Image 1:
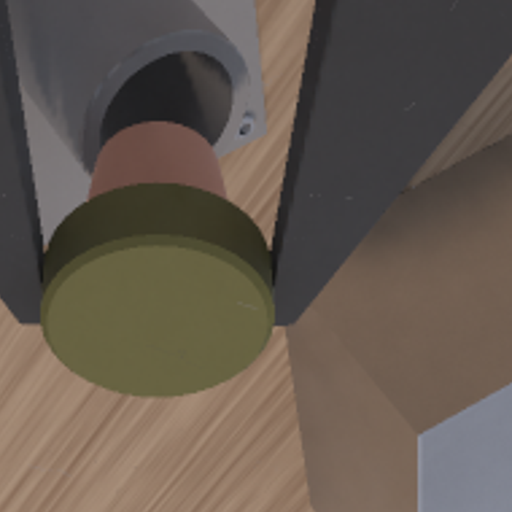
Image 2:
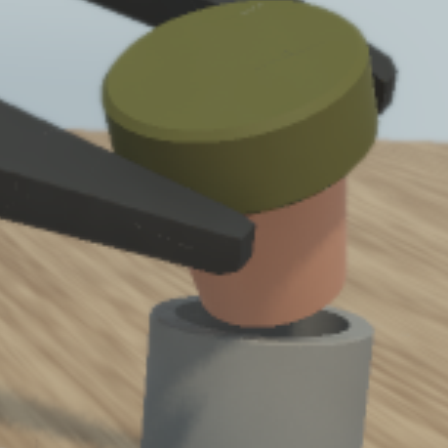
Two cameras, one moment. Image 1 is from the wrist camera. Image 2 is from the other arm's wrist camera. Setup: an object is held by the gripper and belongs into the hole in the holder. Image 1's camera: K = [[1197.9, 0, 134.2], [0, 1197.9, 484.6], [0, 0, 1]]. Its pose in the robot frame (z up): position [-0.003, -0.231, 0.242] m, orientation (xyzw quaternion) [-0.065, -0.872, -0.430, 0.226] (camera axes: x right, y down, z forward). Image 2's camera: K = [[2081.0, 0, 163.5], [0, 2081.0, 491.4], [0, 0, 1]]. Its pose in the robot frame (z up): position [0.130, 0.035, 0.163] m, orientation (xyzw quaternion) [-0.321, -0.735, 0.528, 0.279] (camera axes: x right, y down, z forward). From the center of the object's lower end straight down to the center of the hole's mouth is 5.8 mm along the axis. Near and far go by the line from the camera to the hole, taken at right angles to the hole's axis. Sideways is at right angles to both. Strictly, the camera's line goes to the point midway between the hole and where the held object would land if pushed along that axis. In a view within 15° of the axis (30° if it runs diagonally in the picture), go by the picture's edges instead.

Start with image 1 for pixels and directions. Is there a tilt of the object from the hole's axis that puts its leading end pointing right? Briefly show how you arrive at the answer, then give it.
Leading end at [157, 172]
30 mm back along its center line: [157, 317]
If it were straight, that would be at [256, 298]
The difference has a component of 87.9 px left
At about 7.31 px/mm, that's 87.9 / 7.31 = 12.0 mm
Its back end leans asin(12.0 / 30) = 24° that way, so its leading end points right
Answer: Yes

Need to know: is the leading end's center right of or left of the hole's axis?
Left
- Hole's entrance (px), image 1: [167, 120]
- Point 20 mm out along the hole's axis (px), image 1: [231, 198]
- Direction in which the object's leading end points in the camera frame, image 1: [0.01, -0.82, 0.58]
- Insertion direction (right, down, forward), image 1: [-0.45, -0.72, 0.53]
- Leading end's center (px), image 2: [272, 282]
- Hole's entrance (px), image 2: [262, 317]
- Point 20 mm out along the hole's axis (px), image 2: [275, 164]
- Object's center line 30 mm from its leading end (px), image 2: [234, 75]
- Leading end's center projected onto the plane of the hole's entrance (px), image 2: [268, 327]
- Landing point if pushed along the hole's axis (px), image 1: [139, 150]
